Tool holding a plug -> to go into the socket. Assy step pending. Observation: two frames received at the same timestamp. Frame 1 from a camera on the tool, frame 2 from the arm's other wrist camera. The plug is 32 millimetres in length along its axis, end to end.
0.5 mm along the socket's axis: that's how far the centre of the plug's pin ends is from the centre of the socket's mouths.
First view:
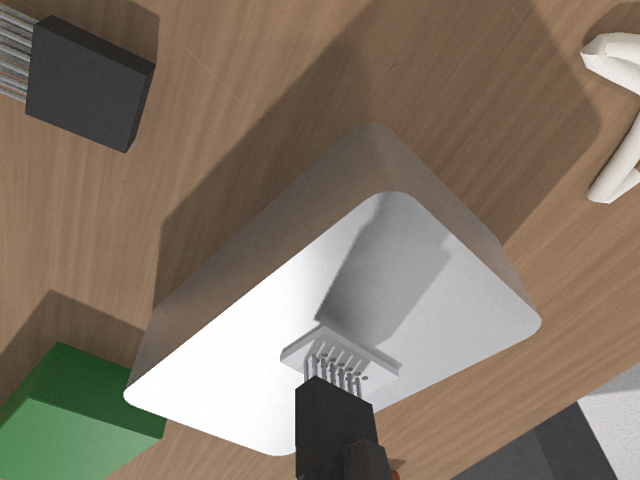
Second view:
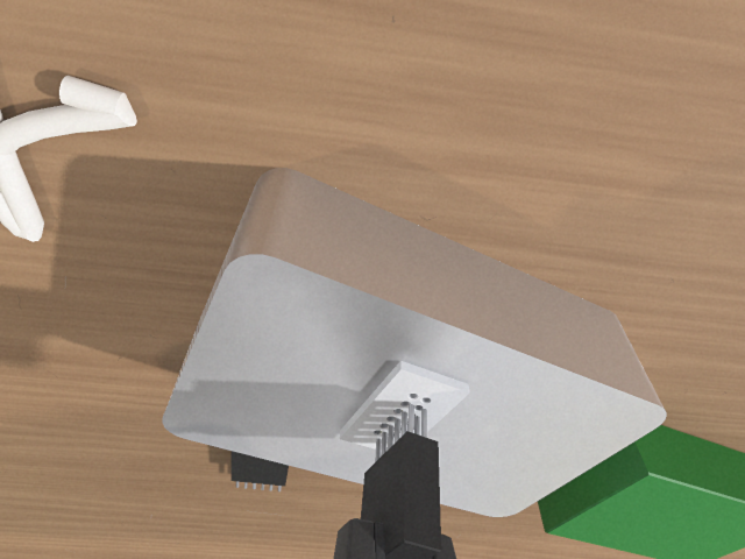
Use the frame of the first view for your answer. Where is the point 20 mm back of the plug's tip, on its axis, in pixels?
(338,436)
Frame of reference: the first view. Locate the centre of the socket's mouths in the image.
(341,369)
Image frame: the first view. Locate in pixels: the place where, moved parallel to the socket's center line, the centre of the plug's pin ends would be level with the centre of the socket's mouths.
(332,368)
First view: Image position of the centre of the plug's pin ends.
(332,370)
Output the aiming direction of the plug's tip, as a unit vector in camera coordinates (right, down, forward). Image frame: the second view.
[0.07, -0.65, 0.75]
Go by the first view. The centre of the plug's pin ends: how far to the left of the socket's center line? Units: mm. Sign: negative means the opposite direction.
3
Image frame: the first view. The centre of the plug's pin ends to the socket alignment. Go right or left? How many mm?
3 mm right
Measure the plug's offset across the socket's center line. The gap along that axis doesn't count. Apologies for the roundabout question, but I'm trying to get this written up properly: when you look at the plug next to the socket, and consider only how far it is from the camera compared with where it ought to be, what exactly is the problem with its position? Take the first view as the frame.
It's too close to the camera
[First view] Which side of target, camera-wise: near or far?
Near.
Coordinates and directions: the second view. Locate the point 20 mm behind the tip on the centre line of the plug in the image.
(397,506)
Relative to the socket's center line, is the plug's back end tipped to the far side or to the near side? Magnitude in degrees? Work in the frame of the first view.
4° to the near side
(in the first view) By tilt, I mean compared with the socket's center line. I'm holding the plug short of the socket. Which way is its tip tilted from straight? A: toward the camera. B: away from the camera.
B
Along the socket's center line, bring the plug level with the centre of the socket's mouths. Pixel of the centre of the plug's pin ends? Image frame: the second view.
(400,423)
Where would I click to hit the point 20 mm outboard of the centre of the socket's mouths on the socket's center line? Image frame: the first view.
(346,438)
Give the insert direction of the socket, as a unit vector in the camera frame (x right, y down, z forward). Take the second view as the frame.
[0.01, -0.66, 0.75]
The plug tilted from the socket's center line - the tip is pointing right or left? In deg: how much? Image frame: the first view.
1° left
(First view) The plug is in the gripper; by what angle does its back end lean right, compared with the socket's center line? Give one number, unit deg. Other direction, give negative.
1
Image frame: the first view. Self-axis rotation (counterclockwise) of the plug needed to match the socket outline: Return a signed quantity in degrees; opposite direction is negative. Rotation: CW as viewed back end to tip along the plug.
-2
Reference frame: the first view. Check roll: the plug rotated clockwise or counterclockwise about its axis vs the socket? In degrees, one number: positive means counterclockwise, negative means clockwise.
2
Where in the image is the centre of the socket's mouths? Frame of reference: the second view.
(401,417)
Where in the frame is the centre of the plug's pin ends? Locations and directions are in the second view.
(400,425)
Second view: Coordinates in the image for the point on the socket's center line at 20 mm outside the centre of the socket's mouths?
(404,498)
